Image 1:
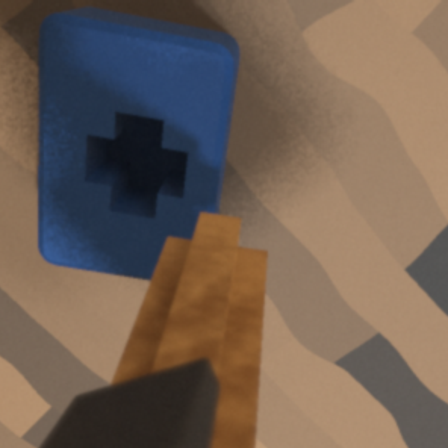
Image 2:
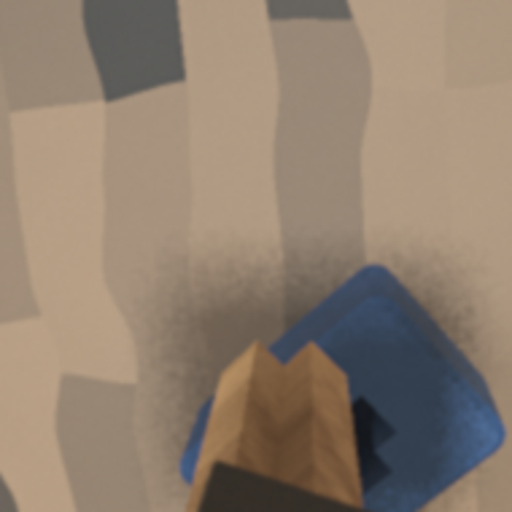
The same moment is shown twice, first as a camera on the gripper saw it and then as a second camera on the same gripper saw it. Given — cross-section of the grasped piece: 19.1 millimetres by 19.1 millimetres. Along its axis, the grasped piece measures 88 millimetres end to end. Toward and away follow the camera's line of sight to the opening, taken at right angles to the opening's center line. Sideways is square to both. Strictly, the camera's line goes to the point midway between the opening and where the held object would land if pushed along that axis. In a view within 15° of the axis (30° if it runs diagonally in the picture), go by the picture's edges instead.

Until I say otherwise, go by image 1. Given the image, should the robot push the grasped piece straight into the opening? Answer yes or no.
No. Tilt the grasped piece's rear end 2.6 degrees to the near side, pivoting on its tip. Move the grasped piece 22.3 mm left and 1.6 mm to the near side. Then push it straight in.
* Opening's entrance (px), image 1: (136, 167)
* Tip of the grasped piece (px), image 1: (216, 261)
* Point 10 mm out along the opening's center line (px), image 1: (127, 179)
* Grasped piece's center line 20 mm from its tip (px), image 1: (205, 310)
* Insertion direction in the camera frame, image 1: [0.01, -0.49, 0.87]
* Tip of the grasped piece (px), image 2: (283, 399)
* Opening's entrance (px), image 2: (336, 449)
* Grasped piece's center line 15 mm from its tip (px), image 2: (281, 436)
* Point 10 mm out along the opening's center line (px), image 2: (335, 472)
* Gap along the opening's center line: 26.9 mm
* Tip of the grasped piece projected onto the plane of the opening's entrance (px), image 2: (292, 344)
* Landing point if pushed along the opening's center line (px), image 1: (225, 218)
